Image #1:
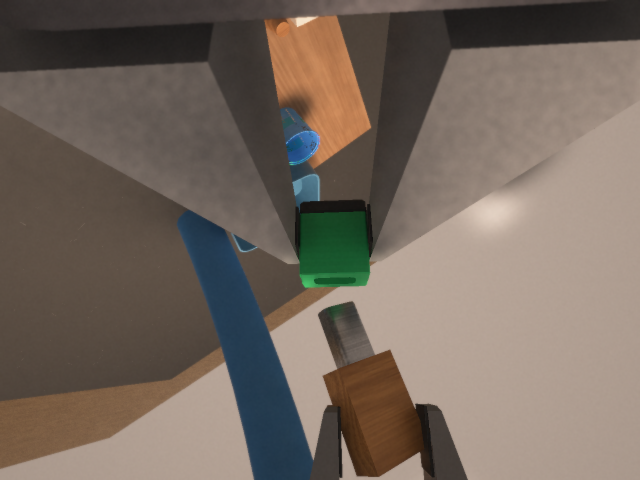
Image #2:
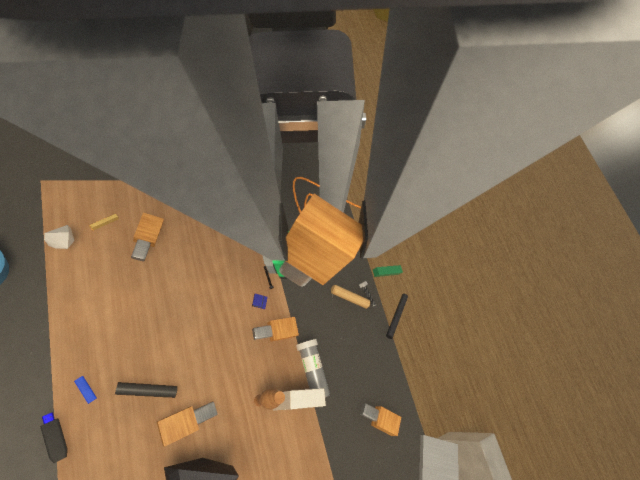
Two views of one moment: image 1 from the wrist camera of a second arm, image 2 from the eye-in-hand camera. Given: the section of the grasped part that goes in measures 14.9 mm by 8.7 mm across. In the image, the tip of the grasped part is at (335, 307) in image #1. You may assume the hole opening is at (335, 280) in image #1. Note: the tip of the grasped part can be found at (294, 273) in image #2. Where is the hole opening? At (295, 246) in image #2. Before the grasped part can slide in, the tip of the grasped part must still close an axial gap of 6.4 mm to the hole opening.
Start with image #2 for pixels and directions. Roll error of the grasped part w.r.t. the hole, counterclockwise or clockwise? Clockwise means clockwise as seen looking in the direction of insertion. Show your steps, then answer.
Across its tip, its midline runs from (282, 265) to (306, 281)
Matched to the hole, that would run from (280, 272) to (308, 274)
So it's rolled about 30° clockwise
=> Clockwise

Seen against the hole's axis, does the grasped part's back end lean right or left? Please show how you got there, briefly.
Tip at (294, 273)
50 mm back along its center line: (327, 232)
If it were straight, that would be at (282, 230)
The difference has a component of 43.6 px right
At about 2.73 px/mm, that's 43.6 / 2.73 = 16.0 mm
Its back end leans asin(16.0 / 50) = 19° that way, so its tip points left
=> Right

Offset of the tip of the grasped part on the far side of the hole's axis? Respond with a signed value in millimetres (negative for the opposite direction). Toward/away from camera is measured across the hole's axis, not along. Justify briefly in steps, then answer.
Image #2: tip at (294, 273), hole at (295, 246)
Image #1: tip at (335, 307), hole at (335, 280)
Let g be the gap along the axis, d the offset away from image #2's camera, and s the offset to the right in image #2
s ≈ -3.9 mm
In image #2 it looks -12.8 mm out along the axis: 0.39 g + 0.92 d + 0.02 s = -12.8
In image #1 it looks 10.6 mm out along the axis: 0.97 g - 0.25 d - 0.06 s = 10.6
Solving: g = 6.4 mm, d = -16.6 mm
=> -16.6

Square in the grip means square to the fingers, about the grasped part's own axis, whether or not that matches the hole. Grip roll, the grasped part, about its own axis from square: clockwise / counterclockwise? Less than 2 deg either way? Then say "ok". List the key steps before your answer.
Across its tip, its midline runs from (282, 265) to (306, 281)
Square in the fingers, that would run from (280, 272) to (308, 274)
So it's rolled about 30° clockwise
=> Clockwise

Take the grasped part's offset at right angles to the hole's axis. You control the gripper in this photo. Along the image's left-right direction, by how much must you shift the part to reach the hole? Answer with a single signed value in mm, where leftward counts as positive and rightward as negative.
-3.9 mm

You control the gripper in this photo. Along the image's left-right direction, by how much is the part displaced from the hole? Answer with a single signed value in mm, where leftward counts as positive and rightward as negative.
+3.9 mm
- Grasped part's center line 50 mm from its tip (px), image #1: (386, 441)
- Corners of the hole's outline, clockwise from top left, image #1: (313, 278), (356, 277), (355, 283), (315, 284)
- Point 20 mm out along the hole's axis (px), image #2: (292, 230)
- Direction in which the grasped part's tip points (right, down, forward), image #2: [-0.31, 0.38, 0.87]
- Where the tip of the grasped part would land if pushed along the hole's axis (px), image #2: (295, 277)
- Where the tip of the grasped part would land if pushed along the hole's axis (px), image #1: (335, 291)
